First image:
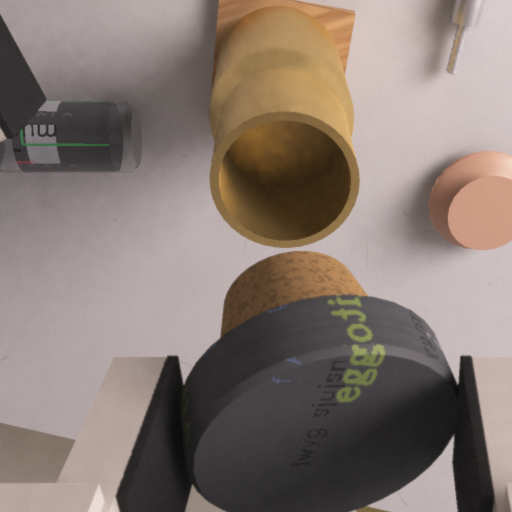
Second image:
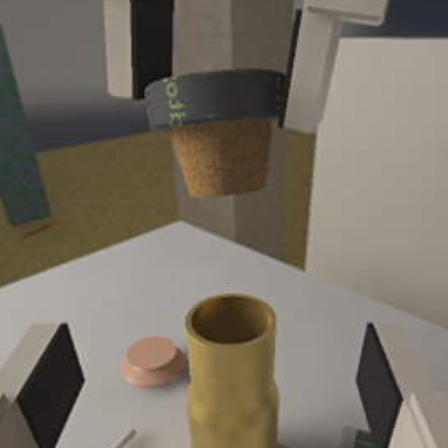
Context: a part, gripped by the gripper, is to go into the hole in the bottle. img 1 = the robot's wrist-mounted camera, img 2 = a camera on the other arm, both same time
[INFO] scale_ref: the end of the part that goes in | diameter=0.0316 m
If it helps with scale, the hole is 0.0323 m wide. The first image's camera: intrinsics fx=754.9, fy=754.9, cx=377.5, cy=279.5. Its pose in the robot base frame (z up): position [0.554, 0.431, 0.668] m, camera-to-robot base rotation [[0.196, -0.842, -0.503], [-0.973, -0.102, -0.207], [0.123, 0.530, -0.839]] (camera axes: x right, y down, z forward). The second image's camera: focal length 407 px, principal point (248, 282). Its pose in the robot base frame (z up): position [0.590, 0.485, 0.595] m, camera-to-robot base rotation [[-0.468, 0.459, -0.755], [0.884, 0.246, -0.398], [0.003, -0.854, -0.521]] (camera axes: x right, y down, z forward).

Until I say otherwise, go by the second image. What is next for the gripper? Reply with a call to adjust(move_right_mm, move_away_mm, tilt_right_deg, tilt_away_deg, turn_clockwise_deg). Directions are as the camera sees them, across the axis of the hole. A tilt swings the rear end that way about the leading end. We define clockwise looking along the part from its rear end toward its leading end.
adjust(-0.1, -0.1, 5, -13, 0)
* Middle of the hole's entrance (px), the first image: (285, 183)
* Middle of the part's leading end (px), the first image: (291, 302)
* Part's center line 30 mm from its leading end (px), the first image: (327, 431)
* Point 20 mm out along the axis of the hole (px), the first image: (287, 221)
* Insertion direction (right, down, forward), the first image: [-0.12, -0.53, 0.84]
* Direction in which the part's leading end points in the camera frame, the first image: [-0.27, -0.66, 0.70]
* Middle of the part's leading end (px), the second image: (228, 191)
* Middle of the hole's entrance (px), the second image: (231, 318)
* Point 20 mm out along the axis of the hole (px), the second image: (230, 275)
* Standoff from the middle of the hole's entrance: 52.7 mm
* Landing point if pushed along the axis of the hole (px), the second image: (231, 318)
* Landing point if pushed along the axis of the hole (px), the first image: (285, 183)
